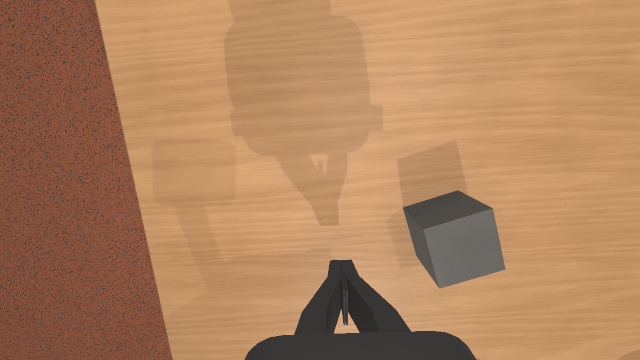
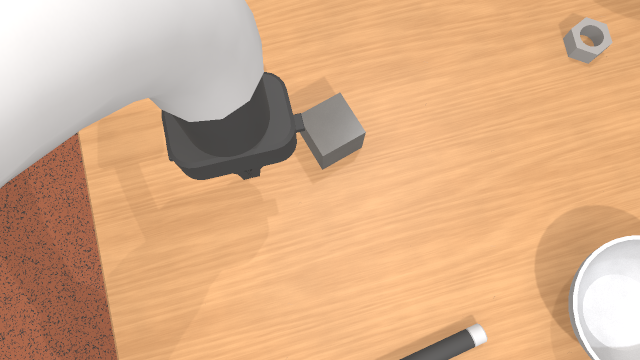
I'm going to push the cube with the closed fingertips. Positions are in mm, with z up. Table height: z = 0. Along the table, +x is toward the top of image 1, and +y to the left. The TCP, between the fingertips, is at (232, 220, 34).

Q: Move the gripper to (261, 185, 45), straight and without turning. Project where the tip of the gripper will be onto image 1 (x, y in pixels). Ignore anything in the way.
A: (409, 238)

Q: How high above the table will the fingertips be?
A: 45 mm

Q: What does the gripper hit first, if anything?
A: Nothing
